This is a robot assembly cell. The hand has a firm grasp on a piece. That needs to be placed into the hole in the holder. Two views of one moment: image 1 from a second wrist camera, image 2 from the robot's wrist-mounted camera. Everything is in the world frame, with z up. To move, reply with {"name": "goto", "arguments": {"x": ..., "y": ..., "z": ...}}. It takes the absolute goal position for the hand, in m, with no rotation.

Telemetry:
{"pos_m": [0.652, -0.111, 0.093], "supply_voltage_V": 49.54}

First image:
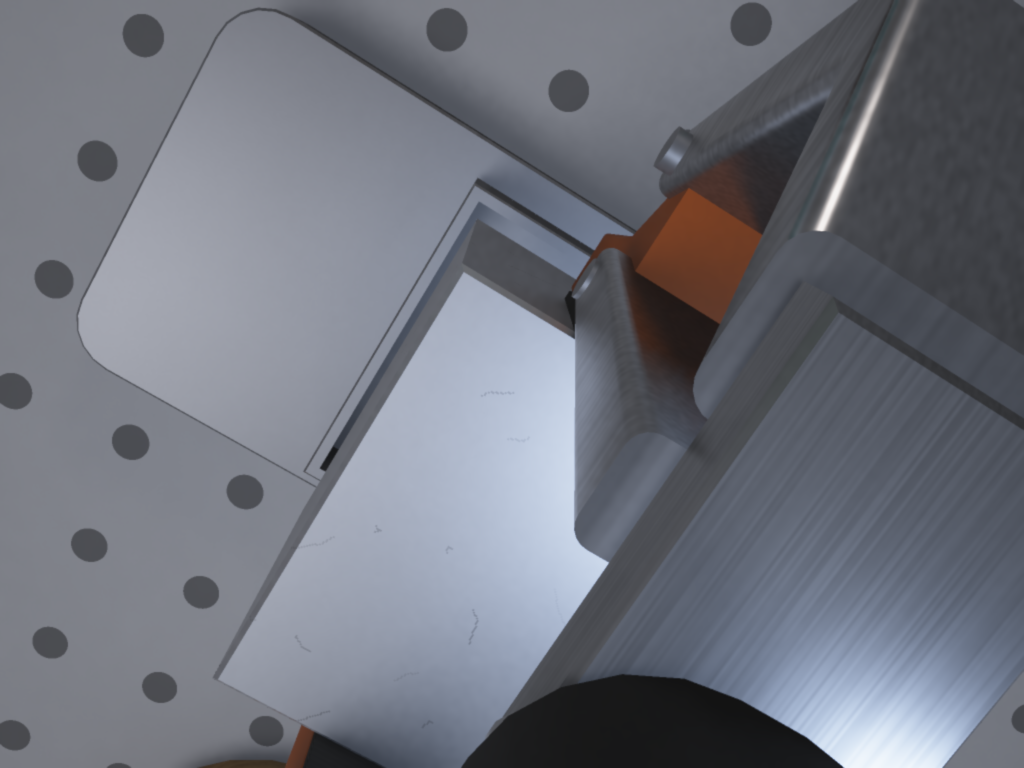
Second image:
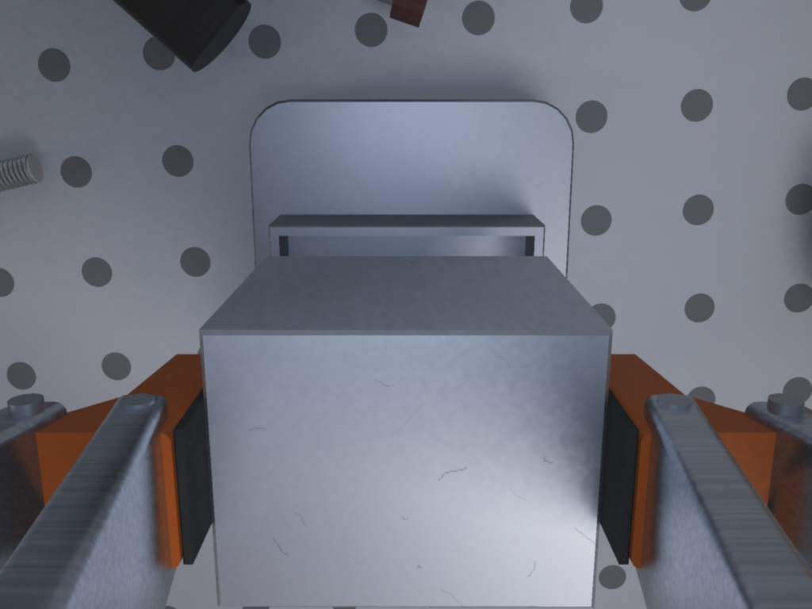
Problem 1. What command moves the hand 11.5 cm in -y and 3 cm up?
{"name": "goto", "arguments": {"x": 0.652, "y": -0.226, "z": 0.123}}
